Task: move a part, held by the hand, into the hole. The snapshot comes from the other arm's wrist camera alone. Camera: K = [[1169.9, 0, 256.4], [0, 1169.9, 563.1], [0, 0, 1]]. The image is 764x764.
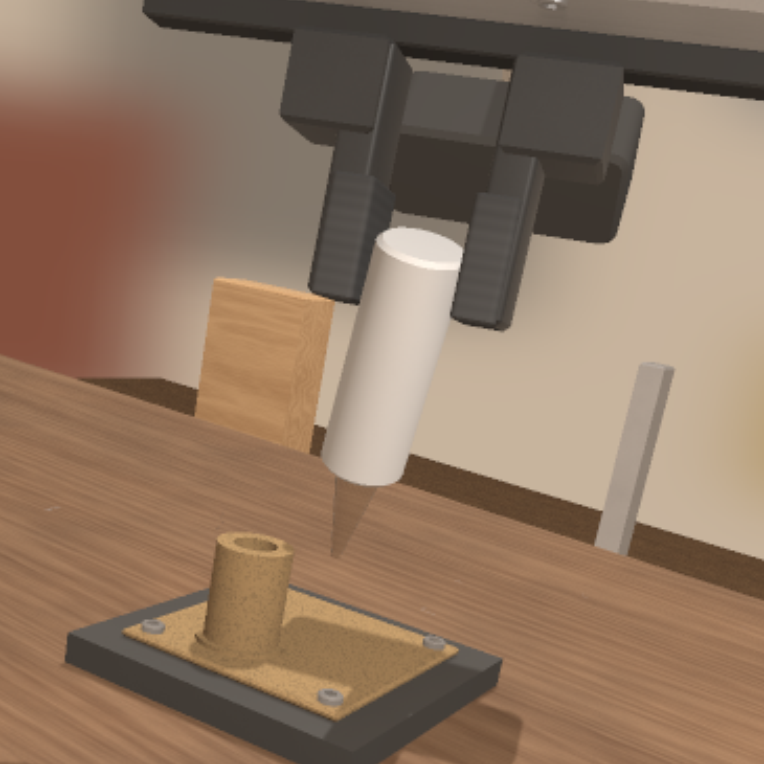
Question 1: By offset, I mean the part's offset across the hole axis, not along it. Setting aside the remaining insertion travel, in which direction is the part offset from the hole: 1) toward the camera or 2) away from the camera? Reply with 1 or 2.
1
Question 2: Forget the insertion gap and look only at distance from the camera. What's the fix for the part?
Move it away from the camera.
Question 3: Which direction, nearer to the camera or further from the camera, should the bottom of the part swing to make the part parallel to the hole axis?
Nearer
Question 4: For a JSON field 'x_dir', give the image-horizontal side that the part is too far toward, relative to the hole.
right
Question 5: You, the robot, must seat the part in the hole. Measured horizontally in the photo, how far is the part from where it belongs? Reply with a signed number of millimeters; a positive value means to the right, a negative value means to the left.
+19.2 mm
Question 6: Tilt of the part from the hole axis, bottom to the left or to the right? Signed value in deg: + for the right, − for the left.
-4
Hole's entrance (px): (255, 544)
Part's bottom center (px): (335, 555)
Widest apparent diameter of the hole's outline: 44 px
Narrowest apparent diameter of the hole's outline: 12 px
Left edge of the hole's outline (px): (233, 540)
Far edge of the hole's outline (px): (257, 538)
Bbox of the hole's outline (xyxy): [233, 537, 277, 551]
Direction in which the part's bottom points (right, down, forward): [-0.19, 0.79, 0.59]
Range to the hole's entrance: 29.5 cm
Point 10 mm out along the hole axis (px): (261, 506)
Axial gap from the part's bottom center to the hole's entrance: 8.8 mm
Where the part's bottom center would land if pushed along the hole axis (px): (328, 592)
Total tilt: 19°
